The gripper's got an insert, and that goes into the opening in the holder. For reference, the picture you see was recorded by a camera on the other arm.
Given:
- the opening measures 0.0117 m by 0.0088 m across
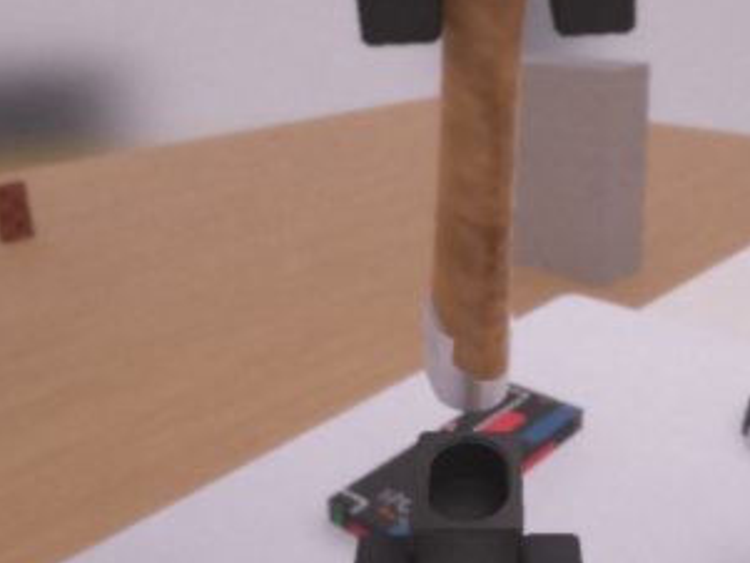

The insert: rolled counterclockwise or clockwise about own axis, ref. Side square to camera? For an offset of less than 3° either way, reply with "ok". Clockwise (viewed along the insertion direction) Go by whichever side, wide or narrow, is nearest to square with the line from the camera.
counterclockwise

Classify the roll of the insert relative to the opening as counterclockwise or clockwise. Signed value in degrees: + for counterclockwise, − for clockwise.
+19

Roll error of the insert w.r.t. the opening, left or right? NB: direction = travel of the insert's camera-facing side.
right

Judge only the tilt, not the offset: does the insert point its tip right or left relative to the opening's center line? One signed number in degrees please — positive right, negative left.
-3

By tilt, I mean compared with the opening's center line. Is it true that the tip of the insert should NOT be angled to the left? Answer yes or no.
yes

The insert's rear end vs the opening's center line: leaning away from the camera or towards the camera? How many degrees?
0°

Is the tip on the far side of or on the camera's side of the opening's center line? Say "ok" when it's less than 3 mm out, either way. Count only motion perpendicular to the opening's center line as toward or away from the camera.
far side

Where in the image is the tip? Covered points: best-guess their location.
[465, 378]

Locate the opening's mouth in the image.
[467, 476]

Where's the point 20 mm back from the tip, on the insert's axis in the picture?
[472, 219]

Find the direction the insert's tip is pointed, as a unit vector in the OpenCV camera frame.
[-0.05, 0.87, 0.49]

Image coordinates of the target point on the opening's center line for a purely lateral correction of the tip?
[466, 401]

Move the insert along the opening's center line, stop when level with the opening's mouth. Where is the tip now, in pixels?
[467, 452]
